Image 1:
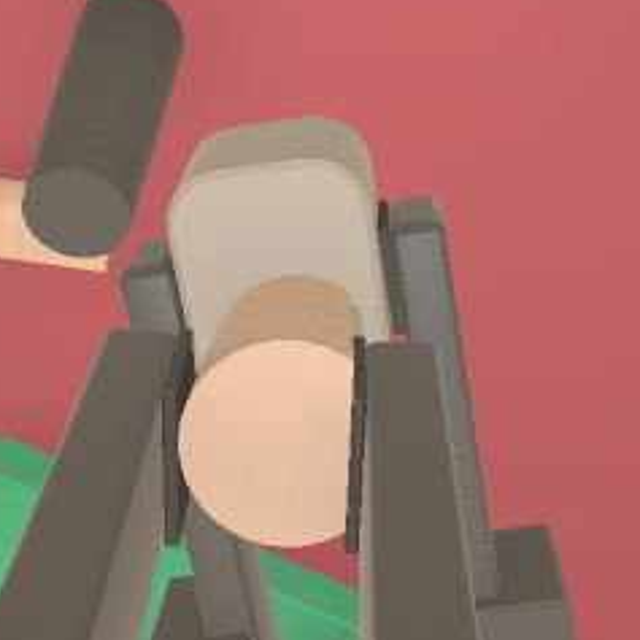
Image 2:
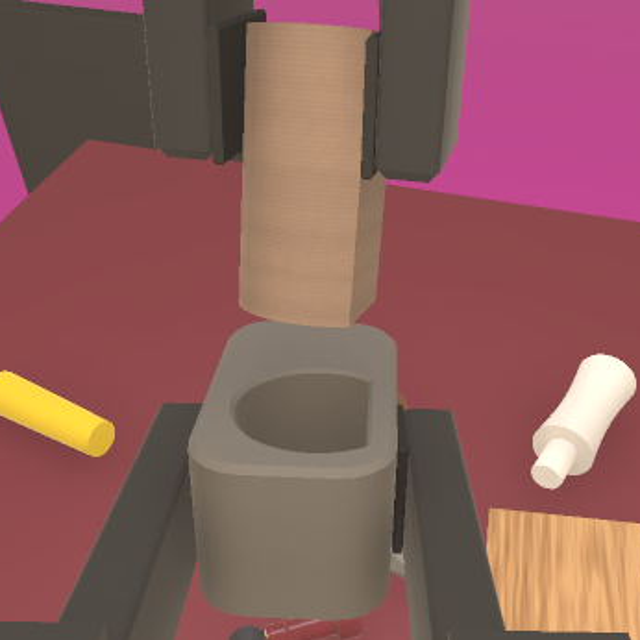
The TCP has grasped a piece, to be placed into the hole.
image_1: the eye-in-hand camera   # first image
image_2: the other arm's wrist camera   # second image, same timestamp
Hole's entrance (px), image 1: (315, 378)
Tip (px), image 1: (298, 360)
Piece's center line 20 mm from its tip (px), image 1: (293, 401)
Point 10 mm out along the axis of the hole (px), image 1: (312, 408)
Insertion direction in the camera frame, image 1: [-0.01, -0.44, 0.90]
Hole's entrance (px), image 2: (318, 406)
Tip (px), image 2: (319, 307)
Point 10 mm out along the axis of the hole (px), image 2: (318, 345)
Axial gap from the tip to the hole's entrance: 12.4 mm
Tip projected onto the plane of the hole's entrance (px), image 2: (318, 380)
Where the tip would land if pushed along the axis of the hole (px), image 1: (302, 326)
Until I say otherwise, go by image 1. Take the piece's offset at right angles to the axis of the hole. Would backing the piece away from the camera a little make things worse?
No
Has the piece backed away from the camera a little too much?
No
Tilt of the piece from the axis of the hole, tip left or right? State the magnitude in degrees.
0°
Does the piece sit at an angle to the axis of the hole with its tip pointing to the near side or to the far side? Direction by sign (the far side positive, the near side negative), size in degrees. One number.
10
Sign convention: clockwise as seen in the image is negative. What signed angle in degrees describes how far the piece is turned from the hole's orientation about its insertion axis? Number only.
-11
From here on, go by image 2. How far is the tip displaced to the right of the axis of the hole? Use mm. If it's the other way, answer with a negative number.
0.0
